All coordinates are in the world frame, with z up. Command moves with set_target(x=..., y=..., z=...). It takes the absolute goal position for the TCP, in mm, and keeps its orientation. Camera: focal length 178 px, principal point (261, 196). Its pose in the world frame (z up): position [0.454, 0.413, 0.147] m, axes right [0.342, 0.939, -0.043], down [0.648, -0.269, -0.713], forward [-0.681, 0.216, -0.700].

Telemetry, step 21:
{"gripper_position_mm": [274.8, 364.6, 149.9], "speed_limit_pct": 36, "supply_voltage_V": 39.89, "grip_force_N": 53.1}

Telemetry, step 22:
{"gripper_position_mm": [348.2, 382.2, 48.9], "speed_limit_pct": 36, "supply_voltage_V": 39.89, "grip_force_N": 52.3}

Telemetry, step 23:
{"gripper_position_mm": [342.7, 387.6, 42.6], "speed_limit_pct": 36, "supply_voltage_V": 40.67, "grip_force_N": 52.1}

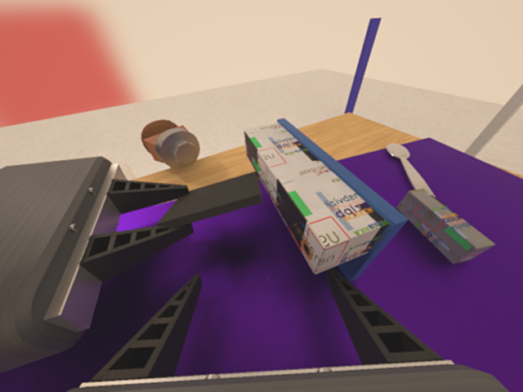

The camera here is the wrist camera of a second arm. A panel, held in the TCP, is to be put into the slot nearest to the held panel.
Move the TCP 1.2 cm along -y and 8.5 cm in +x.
set_target(x=427.7, y=375.6, z=42.6)
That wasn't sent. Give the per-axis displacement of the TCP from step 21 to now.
[67.9, 23.0, -107.3]
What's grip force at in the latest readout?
52.1 N
